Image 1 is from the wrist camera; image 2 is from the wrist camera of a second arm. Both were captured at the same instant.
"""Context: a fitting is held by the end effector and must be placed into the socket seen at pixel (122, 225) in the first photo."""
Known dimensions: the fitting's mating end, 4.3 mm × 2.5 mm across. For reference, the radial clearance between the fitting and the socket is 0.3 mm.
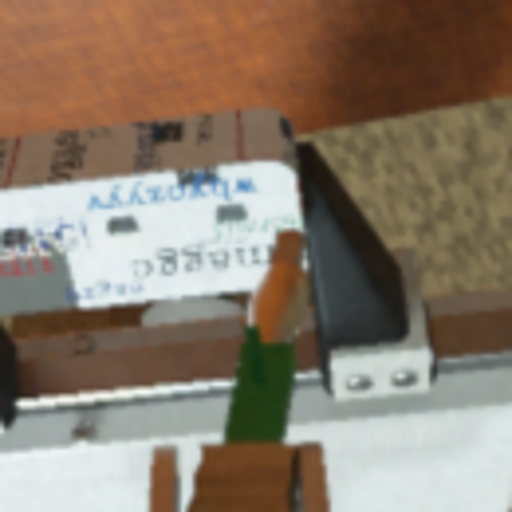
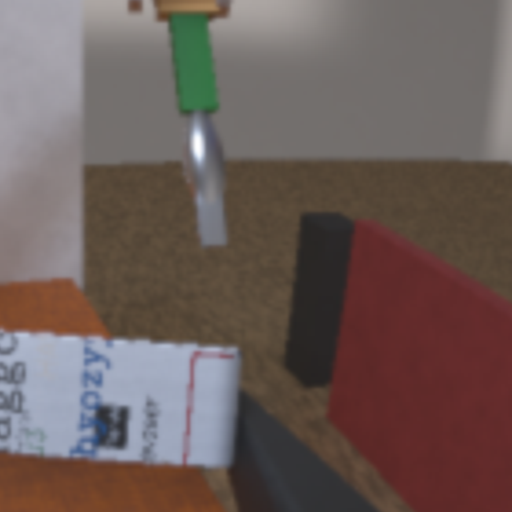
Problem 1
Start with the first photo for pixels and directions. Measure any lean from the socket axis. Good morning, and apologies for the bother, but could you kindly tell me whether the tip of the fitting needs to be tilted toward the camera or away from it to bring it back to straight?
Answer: Away
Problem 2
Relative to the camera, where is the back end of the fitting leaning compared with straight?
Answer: Away from the camera
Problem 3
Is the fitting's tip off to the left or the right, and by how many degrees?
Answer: The right, 8°
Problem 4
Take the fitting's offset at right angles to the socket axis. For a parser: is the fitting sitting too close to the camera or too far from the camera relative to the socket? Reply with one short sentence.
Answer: It is too close to the camera.
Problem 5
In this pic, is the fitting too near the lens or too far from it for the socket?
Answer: Too near
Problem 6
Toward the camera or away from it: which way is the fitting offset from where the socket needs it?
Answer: Toward
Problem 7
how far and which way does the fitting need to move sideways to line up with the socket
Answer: 22.4 mm left
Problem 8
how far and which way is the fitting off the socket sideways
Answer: 22.4 mm right
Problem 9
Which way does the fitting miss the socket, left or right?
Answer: right
